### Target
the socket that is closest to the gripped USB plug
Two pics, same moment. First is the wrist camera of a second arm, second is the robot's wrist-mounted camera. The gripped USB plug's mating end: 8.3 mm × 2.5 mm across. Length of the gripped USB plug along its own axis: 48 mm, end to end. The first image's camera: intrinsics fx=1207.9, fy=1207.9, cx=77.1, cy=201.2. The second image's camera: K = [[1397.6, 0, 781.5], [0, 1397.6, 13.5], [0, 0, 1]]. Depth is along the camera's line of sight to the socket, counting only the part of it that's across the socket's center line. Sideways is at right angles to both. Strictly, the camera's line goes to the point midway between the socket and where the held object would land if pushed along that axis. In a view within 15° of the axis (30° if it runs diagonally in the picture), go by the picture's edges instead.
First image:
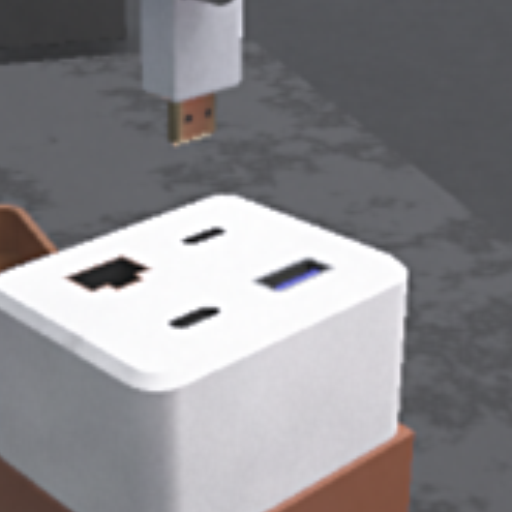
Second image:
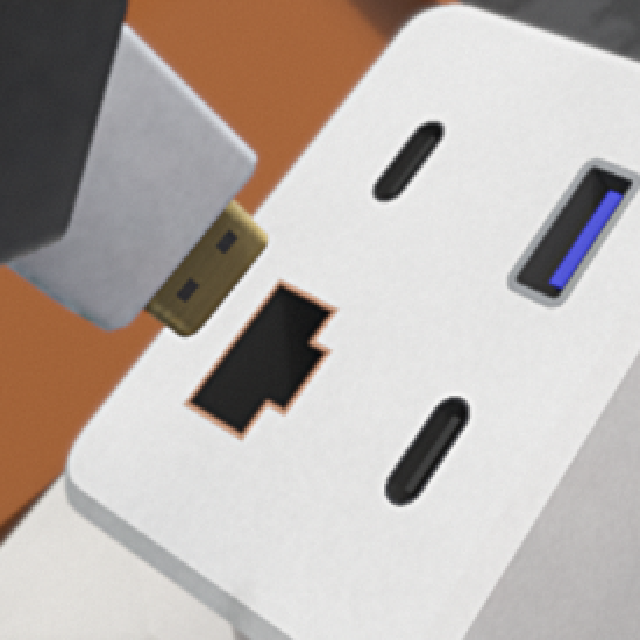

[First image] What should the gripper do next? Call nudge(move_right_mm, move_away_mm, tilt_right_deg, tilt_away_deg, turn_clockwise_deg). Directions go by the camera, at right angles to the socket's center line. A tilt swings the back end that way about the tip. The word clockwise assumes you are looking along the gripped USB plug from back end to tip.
nudge(0.3, -0.1, 0, 0, 0)
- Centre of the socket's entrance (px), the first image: (195, 317)
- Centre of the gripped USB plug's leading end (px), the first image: (191, 136)
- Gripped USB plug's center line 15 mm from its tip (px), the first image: (191, 31)
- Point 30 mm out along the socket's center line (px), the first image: (193, 126)
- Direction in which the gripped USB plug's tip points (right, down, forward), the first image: [0.04, 0.93, 0.37]
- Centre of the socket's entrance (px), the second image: (428, 450)
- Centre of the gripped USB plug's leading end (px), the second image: (224, 284)
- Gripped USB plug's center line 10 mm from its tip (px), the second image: (130, 204)
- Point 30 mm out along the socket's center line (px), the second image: (214, 272)
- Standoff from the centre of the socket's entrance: 28.4 mm
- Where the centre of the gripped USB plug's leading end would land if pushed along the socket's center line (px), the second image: (425, 450)
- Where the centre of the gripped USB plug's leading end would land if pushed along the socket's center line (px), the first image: (193, 316)
